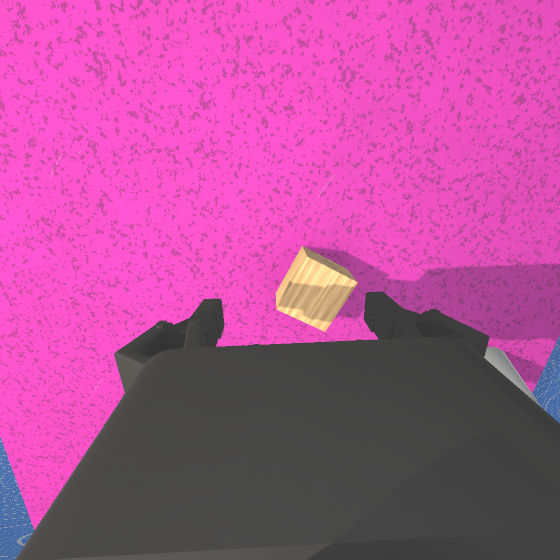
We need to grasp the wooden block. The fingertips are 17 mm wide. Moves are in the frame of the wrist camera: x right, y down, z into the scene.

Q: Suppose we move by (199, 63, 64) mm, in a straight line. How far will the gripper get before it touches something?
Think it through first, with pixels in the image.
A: Path of the gripper's tip: (294, 309) to (542, 380)
Height above the table: 69 mm to 37 mm
Nothing is in the way.
Answer: All the way

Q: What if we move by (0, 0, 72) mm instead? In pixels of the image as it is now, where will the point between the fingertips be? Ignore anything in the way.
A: (289, 300)

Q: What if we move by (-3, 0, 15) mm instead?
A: (288, 306)
